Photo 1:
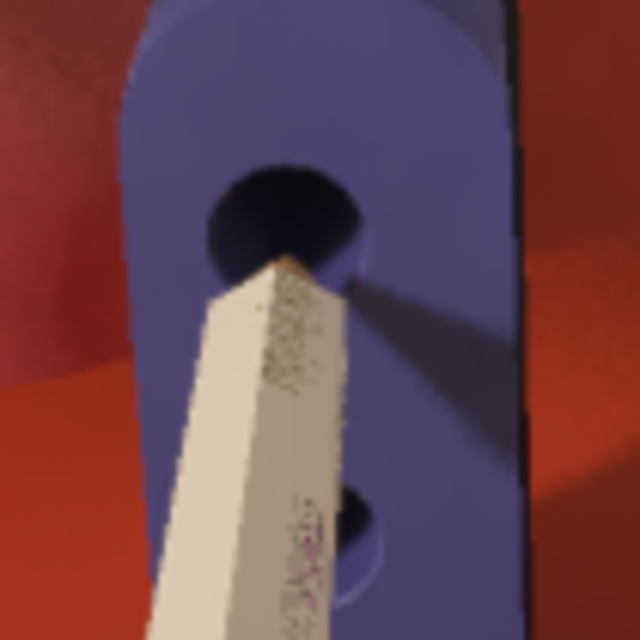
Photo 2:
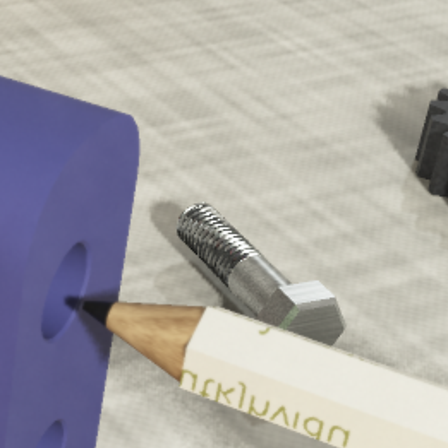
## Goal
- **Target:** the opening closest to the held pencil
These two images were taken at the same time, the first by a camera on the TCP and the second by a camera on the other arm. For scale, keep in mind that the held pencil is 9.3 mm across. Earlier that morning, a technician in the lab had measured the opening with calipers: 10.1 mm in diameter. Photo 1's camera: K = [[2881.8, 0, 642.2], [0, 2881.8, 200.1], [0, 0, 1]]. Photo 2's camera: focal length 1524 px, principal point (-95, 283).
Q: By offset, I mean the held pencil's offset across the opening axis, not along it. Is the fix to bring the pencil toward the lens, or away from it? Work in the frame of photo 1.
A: Toward the lens, 0.7 mm.
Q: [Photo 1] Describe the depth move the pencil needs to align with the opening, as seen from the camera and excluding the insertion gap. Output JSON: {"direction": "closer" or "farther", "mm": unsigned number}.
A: {"direction": "closer", "mm": 0.7}
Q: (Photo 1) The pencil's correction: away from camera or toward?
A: Toward the camera.
